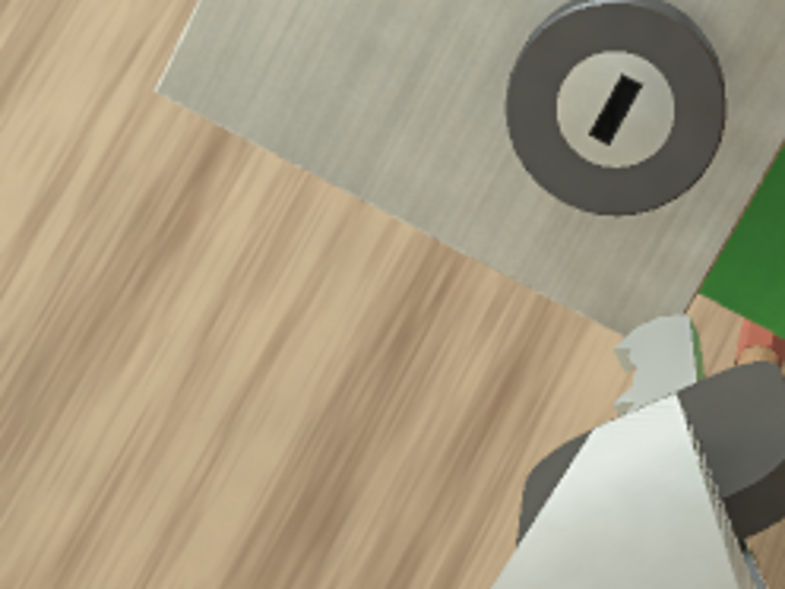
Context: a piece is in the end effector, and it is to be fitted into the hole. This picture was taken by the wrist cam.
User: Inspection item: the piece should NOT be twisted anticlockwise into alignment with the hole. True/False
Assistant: False

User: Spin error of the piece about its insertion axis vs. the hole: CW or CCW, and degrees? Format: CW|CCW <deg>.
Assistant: CW 36.3

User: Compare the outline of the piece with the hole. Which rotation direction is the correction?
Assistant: Counterclockwise

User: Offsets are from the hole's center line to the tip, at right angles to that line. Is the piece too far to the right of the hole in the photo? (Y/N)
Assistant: Y

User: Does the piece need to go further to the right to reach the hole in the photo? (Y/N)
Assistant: N

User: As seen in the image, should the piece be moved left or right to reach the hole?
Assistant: Left

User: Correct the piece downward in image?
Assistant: No

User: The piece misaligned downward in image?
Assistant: Yes

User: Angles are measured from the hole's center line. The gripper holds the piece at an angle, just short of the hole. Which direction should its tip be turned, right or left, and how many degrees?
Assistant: Right, 2.3 degrees

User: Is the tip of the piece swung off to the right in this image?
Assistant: No.
